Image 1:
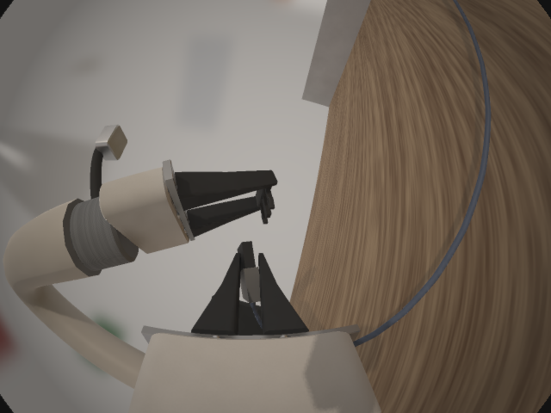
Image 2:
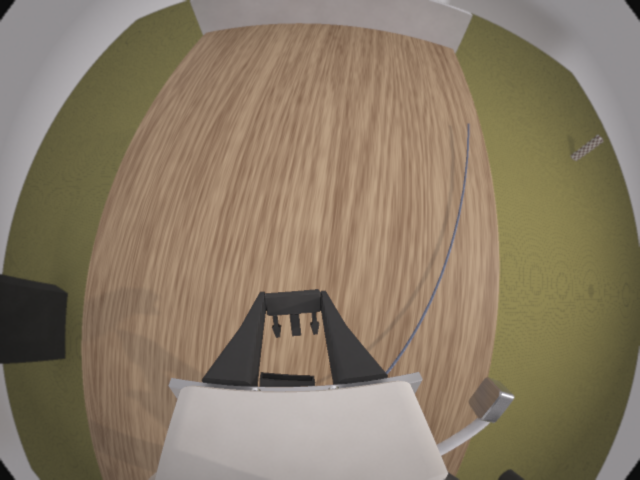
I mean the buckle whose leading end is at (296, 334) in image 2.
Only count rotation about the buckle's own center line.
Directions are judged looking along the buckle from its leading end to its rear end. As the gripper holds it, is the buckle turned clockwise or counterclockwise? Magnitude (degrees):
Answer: Clockwise, 1 deg
